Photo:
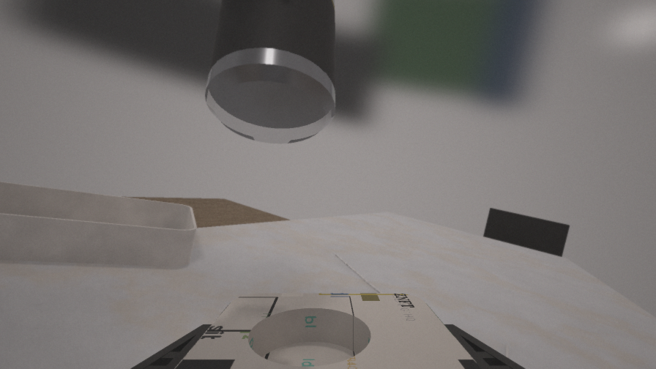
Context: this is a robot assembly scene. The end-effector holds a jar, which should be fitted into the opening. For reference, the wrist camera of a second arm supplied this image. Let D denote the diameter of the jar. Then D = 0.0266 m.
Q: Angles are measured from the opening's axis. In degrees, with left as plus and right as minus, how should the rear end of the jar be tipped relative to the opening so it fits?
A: +3°
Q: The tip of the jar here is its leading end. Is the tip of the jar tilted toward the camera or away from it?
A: toward
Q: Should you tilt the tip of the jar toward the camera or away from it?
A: away
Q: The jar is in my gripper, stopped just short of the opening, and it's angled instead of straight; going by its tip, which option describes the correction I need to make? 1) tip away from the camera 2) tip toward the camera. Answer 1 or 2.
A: 1
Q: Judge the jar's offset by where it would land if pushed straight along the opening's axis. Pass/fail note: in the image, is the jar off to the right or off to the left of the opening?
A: Off to the left
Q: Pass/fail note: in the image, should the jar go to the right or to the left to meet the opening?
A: To the right
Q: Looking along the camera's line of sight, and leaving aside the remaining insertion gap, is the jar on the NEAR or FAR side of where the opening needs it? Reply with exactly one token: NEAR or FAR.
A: NEAR
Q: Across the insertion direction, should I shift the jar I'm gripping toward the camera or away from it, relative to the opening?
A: I should shift it away from the camera.
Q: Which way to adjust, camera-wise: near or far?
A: Far.
